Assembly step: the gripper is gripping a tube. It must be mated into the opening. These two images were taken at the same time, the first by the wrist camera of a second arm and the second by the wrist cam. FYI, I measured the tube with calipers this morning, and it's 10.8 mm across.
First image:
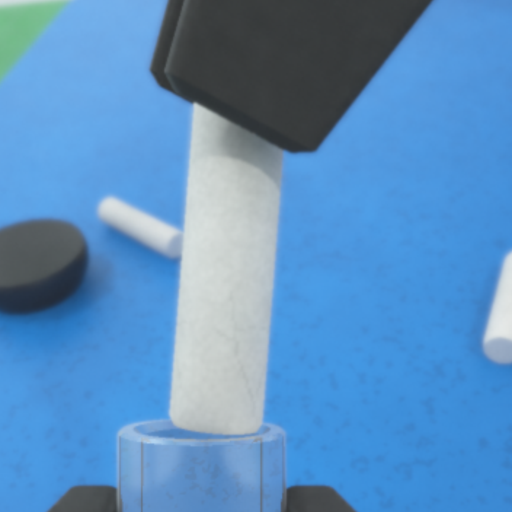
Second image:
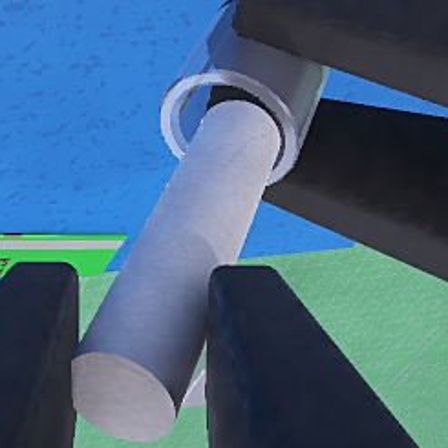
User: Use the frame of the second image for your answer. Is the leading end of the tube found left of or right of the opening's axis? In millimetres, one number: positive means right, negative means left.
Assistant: 1.8

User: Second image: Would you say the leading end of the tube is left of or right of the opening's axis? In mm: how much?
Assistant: Right, 1.8 mm

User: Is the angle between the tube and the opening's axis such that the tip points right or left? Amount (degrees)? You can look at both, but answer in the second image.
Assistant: Left, 0.5°

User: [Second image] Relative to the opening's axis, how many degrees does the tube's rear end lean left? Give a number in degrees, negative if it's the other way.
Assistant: -0.5

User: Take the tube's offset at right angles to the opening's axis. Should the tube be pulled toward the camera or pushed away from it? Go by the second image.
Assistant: pushed

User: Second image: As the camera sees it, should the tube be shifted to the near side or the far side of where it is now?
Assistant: the far side

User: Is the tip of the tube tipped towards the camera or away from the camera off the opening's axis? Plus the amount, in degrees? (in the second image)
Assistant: Away, 4.6°

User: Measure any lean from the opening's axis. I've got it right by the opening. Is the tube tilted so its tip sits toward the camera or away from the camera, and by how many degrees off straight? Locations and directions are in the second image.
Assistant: Tip away from the camera, 4.6°
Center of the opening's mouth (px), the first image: [201, 428]
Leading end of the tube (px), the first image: [215, 426]
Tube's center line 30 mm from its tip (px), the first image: [235, 166]
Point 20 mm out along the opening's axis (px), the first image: [201, 259]
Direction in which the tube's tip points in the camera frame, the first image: [-0.08, 1.00, 0.00]
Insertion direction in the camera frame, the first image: [0.00, 1.00, -0.02]
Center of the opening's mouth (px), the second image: [226, 132]
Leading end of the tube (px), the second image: [241, 132]
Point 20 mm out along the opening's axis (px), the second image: [175, 232]
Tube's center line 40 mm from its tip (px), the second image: [137, 356]
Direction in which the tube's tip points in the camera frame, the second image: [0.34, -0.44, 0.83]
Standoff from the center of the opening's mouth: 0.5 mm
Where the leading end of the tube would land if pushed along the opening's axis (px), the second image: [243, 129]
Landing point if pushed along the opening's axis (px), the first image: [215, 430]

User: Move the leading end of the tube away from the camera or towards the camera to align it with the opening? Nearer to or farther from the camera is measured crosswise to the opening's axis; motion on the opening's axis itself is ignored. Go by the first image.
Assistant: Away

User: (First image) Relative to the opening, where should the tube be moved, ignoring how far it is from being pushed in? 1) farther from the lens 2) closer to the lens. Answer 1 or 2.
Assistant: 1
